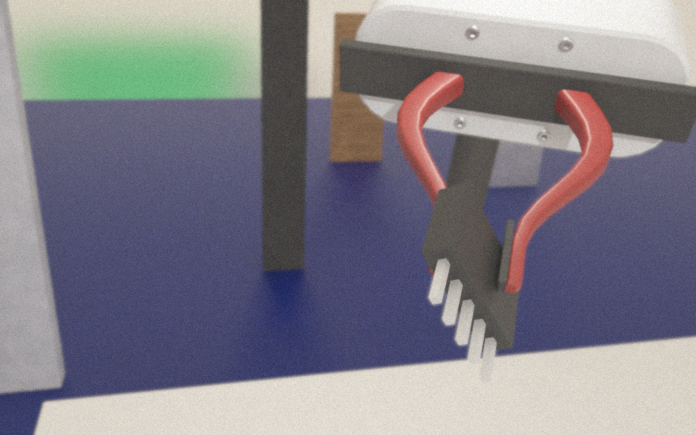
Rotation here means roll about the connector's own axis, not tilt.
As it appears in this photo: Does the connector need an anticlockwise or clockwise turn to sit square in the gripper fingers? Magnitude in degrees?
30 degrees clockwise
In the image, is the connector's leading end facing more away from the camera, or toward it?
Toward
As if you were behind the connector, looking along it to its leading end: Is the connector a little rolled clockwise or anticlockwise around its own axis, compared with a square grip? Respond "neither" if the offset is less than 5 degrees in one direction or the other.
Clockwise
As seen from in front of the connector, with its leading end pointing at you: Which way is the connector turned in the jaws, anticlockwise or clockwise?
Anticlockwise
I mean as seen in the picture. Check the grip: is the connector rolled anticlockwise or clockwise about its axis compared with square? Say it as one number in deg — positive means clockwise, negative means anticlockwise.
-30
